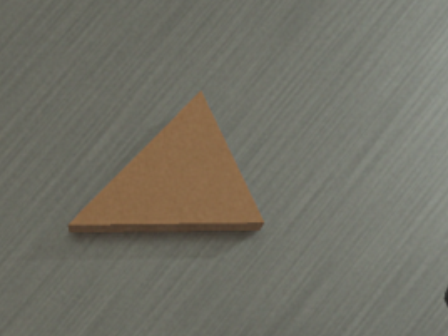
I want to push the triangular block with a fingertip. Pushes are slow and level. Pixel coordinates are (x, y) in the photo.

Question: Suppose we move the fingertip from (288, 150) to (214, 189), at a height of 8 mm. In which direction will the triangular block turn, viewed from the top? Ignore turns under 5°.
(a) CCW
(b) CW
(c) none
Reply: b
